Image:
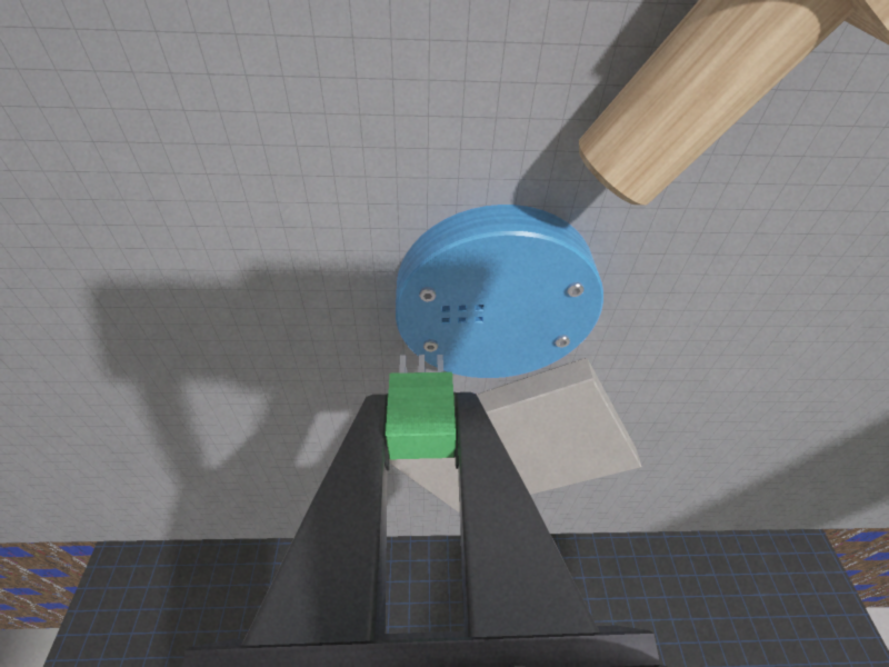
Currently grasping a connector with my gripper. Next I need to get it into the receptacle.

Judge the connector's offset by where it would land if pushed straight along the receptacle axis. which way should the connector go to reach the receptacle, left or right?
right
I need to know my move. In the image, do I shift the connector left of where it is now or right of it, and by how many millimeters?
Right of it, 12 mm
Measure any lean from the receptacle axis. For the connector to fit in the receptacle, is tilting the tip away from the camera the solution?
No
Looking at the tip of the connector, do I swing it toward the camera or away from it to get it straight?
Toward
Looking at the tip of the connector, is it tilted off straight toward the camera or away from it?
Away
